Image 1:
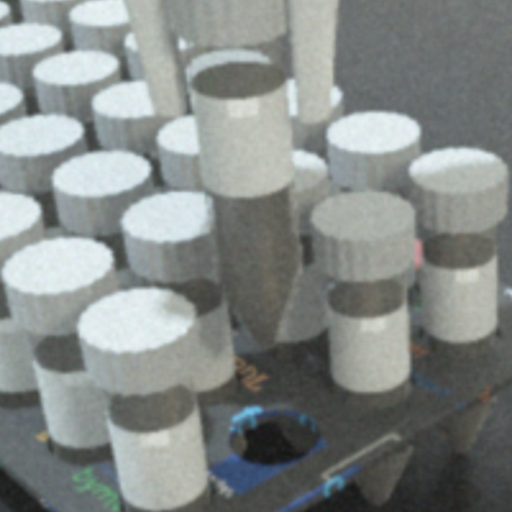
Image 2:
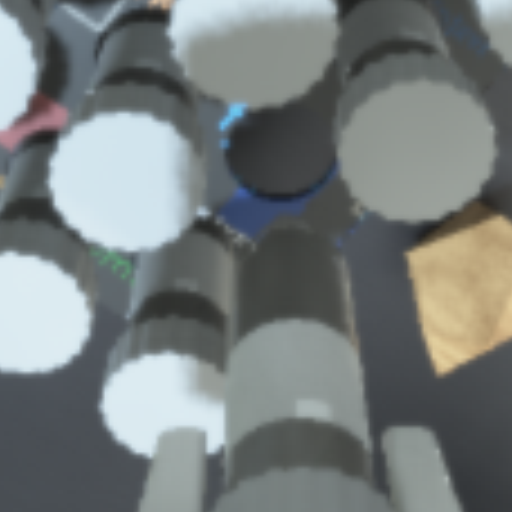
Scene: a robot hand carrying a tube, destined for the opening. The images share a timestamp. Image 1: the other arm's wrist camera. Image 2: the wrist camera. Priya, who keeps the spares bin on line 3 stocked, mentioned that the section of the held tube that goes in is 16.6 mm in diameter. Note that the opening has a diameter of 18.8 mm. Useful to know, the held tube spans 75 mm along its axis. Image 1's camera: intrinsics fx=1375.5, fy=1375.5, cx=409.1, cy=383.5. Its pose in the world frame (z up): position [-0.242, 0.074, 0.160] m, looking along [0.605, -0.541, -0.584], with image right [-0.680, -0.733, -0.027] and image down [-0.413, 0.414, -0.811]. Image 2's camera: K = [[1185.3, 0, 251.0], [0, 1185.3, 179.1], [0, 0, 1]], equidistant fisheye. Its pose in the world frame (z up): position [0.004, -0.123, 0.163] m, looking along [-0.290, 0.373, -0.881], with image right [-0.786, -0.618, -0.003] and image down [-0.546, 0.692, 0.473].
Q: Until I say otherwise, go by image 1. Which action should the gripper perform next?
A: It's lined up and straight, so push it straight in.
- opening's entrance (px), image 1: (274, 437)
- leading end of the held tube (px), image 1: (265, 343)
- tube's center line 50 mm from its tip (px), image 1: (241, 107)
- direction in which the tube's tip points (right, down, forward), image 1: [0.02, 0.81, 0.58]
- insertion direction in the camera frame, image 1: [0.03, 0.81, 0.58]
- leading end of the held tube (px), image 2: (286, 224)
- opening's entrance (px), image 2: (281, 153)
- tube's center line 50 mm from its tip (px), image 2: (296, 444)
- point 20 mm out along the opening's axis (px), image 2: (283, 212)
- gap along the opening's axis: 23.5 mm
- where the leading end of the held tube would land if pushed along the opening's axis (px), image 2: (282, 153)
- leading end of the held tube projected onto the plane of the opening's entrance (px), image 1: (275, 437)

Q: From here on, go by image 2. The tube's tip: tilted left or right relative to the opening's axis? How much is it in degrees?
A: 0 deg
